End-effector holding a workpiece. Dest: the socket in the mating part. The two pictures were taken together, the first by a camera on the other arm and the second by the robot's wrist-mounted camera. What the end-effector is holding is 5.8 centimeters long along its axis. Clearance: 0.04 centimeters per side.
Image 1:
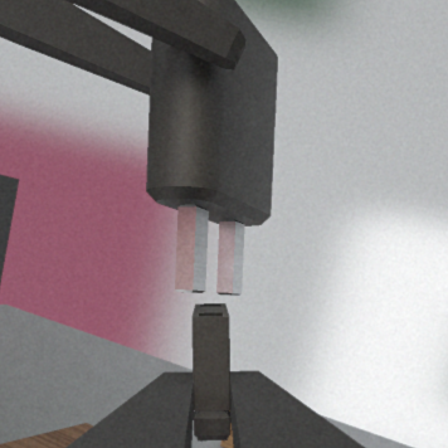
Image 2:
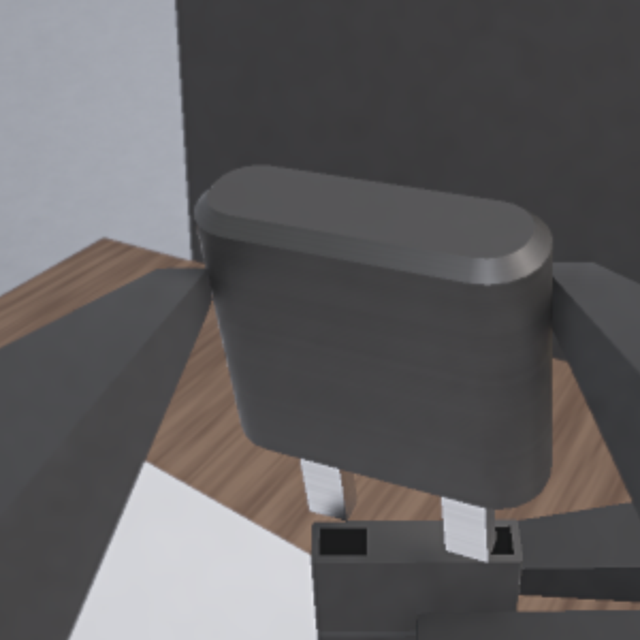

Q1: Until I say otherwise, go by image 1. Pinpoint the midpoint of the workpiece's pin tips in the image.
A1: (211, 294)
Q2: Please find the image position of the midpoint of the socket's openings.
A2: (210, 309)
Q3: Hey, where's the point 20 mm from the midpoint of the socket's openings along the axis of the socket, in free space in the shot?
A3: (209, 216)
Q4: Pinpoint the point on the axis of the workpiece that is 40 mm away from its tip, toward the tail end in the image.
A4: (218, 109)
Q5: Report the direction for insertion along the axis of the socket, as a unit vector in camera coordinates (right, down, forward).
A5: [0.02, 0.99, 0.13]
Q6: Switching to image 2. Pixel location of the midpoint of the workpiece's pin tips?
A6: (400, 527)
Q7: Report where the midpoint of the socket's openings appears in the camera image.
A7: (415, 541)
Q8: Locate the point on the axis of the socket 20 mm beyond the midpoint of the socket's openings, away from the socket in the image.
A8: (417, 455)
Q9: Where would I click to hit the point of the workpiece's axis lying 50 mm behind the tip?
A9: (369, 263)
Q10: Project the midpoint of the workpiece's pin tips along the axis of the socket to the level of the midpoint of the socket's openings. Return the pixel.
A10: (400, 540)
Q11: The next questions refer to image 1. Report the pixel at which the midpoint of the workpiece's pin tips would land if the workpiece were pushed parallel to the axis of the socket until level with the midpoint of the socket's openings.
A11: (211, 308)
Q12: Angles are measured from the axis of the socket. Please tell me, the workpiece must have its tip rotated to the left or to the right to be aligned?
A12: To the right.
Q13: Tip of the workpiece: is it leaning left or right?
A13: Left.
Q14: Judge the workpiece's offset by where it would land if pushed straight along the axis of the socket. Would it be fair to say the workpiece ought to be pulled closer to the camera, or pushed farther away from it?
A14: pulled
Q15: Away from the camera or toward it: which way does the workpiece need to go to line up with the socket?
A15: toward
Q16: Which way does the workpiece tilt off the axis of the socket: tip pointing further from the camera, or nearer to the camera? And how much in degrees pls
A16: Nearer, 5 degrees
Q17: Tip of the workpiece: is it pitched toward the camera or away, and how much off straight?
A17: Toward, 5°
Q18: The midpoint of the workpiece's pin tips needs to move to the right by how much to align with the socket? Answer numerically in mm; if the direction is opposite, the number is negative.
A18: -0.2
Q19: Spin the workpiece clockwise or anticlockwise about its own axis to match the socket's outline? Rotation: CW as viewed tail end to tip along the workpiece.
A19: Anticlockwise
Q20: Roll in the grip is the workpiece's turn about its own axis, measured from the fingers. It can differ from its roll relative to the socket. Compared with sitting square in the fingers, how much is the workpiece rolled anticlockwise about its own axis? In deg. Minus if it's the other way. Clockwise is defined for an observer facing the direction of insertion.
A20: -23
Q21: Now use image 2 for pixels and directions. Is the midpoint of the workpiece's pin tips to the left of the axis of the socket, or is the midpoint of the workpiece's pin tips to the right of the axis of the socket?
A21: Left
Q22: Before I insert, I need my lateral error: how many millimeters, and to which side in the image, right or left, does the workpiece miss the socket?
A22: 2.3 mm, left
